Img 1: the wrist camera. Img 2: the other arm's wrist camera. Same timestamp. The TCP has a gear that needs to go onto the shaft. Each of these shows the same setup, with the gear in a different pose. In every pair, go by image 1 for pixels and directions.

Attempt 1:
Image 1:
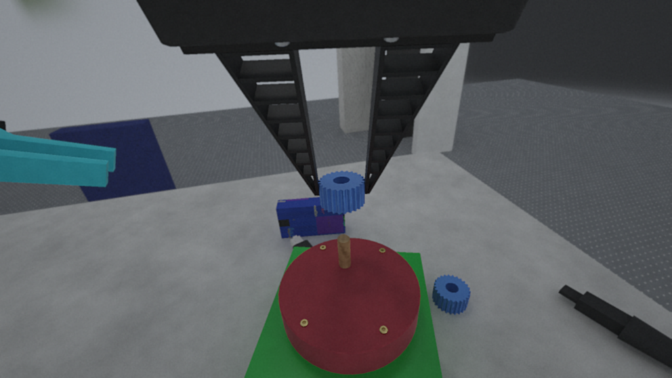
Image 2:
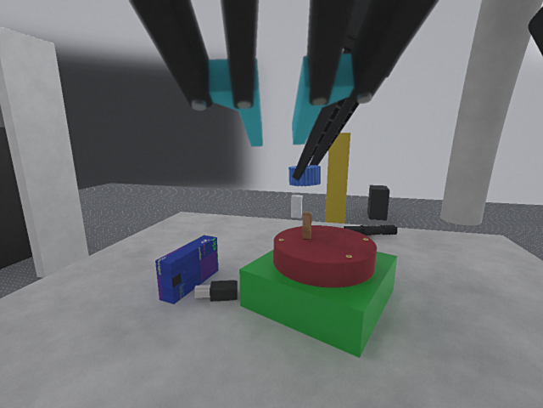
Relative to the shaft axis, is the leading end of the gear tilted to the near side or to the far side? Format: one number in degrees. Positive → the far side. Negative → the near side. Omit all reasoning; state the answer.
-3.0

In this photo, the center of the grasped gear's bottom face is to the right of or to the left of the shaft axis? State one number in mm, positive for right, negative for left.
0.6
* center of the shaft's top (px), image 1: [343, 237]

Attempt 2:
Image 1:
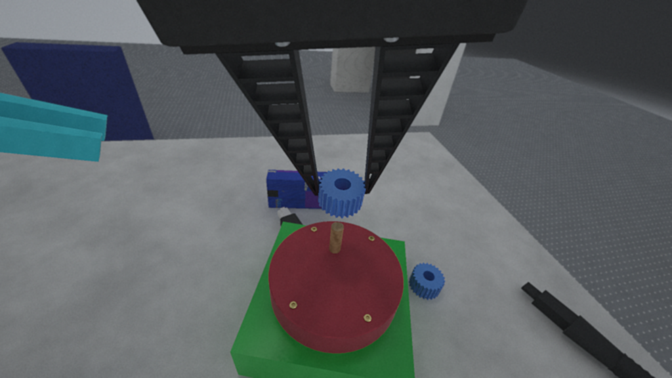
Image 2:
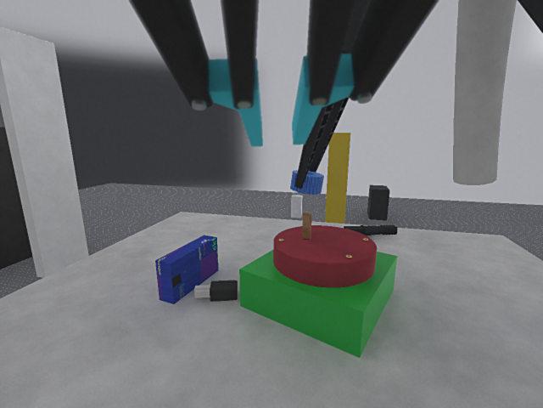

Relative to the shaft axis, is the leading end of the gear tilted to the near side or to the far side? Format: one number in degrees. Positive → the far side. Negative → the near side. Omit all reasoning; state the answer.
7.6

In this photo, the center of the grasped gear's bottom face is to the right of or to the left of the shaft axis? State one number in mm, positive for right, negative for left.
-0.3
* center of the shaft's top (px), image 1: [337, 225]

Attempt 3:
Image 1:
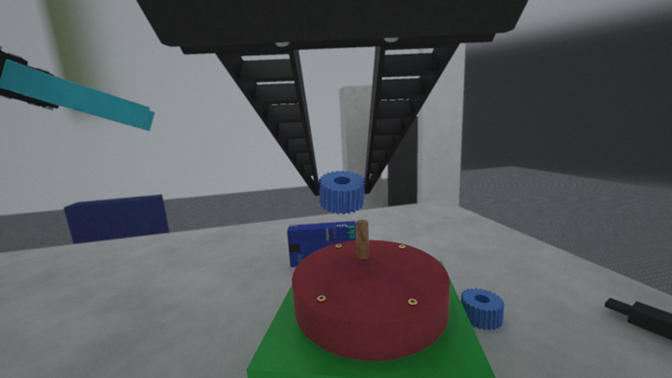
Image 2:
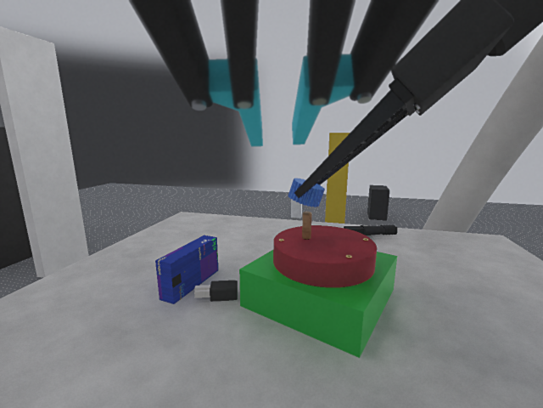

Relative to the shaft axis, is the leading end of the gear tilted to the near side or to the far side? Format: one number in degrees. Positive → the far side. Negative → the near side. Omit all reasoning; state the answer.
16.5

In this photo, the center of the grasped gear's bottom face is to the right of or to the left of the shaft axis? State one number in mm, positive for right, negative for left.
-12.9
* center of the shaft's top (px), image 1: [361, 221]

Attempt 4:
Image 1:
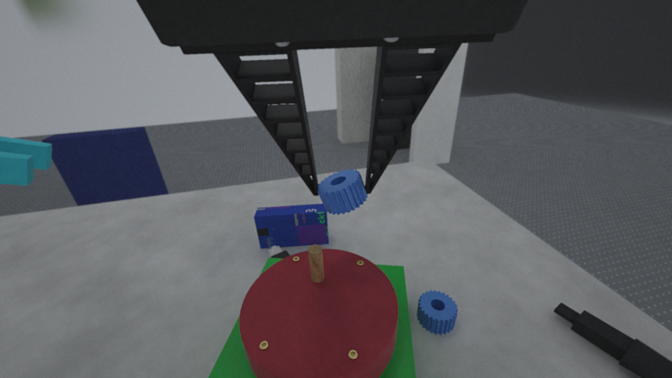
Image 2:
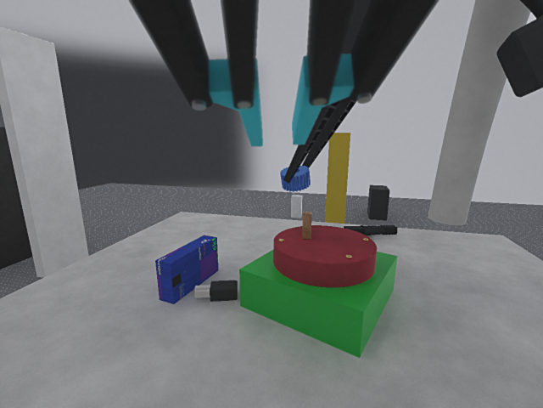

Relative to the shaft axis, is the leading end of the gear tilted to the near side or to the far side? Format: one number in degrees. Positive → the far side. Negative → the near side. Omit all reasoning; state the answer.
-2.3

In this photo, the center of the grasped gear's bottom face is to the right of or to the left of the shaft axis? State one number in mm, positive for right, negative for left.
22.1
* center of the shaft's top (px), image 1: [314, 247]

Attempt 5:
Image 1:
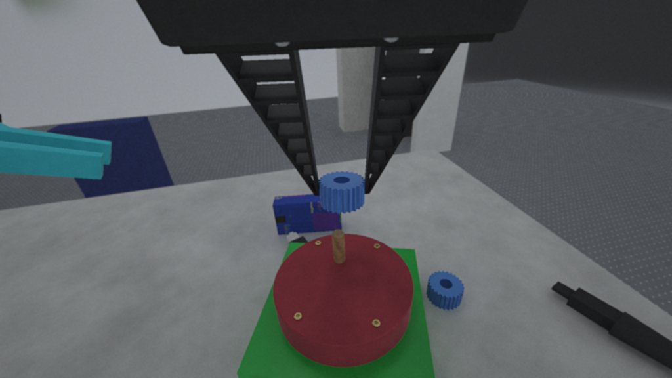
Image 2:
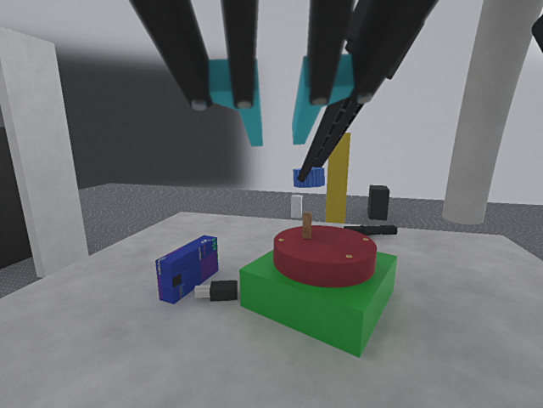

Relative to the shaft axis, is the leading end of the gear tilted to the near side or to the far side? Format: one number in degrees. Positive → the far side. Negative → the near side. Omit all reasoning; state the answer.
-4.4

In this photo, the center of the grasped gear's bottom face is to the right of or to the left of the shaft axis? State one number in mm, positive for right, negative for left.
3.8
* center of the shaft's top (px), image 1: [337, 232]

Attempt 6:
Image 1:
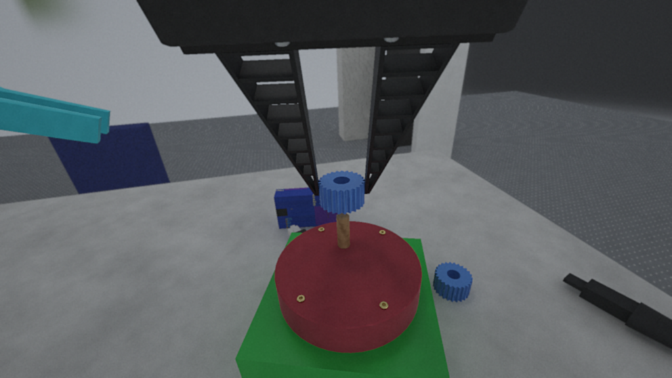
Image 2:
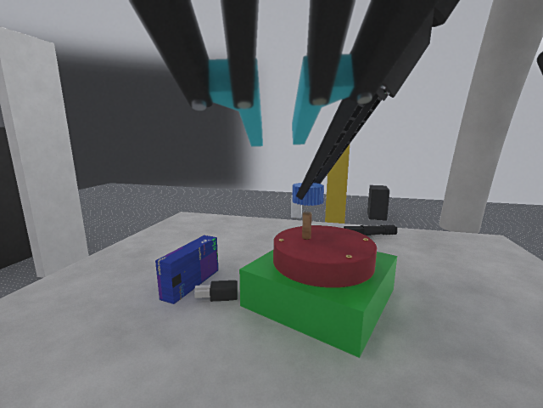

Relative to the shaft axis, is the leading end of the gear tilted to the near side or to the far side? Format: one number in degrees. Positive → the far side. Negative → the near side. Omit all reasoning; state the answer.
0.0

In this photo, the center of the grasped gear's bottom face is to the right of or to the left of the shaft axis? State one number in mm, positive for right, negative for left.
0.0
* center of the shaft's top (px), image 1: [342, 214]
